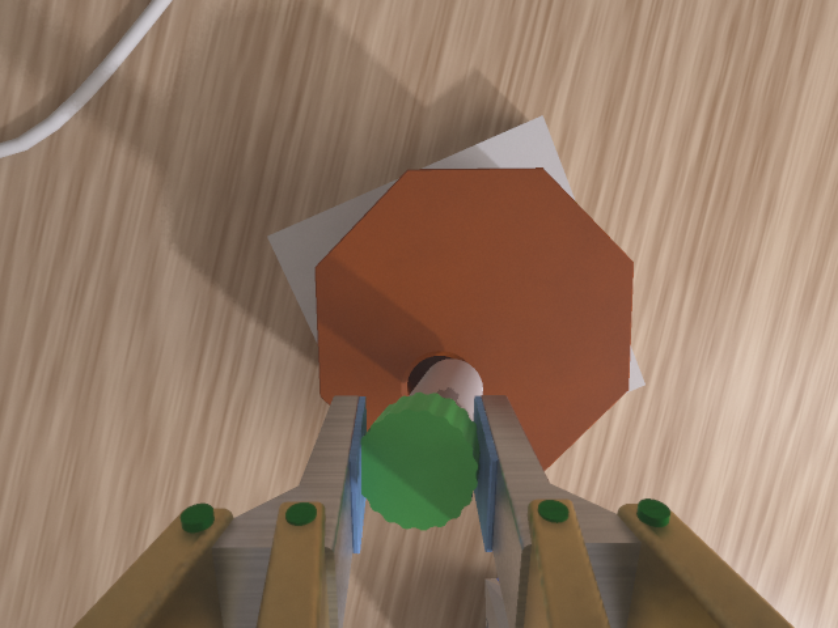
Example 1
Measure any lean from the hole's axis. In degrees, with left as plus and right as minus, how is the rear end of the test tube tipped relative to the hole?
+10°
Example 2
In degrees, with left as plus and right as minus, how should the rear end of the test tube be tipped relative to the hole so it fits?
-10°
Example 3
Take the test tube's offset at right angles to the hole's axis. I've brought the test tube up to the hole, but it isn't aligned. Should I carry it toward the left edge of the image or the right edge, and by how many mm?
The left edge, 4.2 mm
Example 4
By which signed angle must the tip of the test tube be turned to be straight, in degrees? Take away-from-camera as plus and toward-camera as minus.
-5°
